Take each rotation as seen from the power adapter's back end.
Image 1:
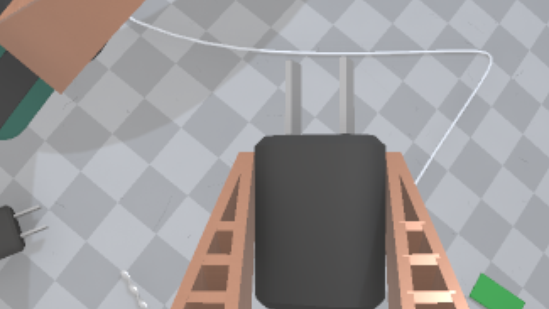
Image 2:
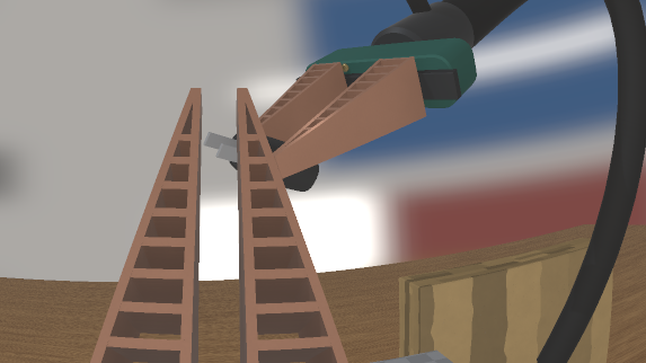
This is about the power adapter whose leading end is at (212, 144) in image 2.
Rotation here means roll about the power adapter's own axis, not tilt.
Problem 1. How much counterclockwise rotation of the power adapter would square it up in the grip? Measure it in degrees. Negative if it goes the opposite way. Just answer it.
-19.0

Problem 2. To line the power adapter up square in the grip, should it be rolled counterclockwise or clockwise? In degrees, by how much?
clockwise, 19.0°
